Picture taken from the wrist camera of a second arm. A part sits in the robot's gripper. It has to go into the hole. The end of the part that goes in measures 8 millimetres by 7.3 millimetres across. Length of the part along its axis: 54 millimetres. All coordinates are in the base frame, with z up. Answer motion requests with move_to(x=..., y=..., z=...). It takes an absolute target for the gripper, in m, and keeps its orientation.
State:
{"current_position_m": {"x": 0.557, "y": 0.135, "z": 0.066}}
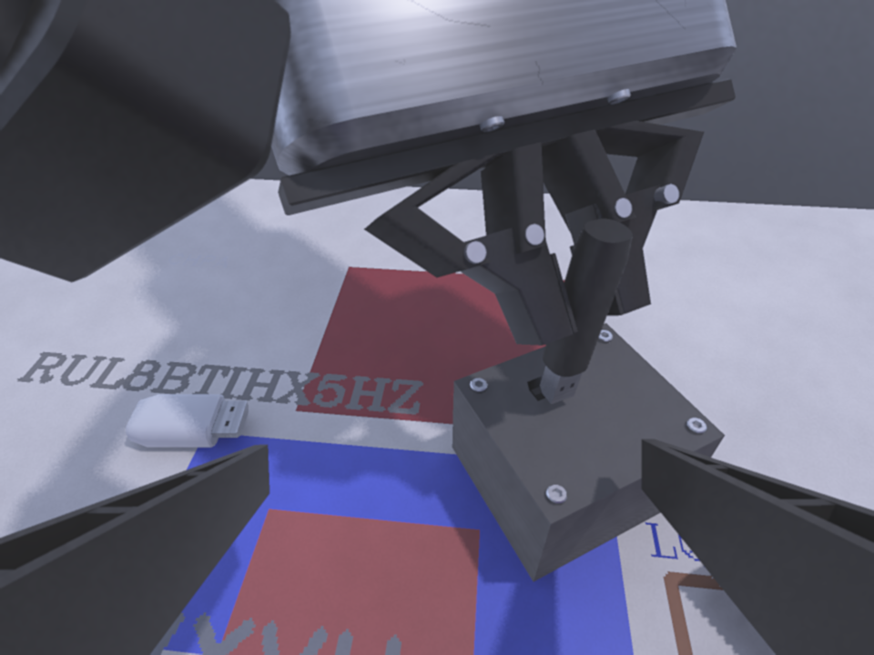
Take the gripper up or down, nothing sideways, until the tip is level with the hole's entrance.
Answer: move_to(x=0.557, y=0.135, z=0.062)
